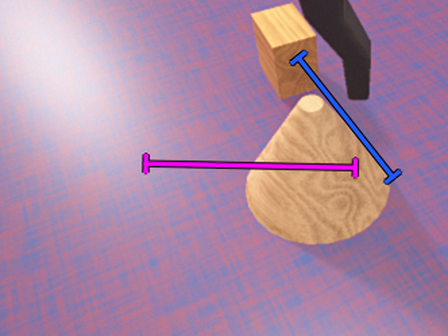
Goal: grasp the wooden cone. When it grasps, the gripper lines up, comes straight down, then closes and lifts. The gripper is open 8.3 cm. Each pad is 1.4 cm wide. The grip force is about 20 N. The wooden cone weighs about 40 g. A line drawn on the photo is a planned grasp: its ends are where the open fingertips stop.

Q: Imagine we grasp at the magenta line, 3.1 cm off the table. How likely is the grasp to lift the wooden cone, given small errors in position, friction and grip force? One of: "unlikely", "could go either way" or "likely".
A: unlikely
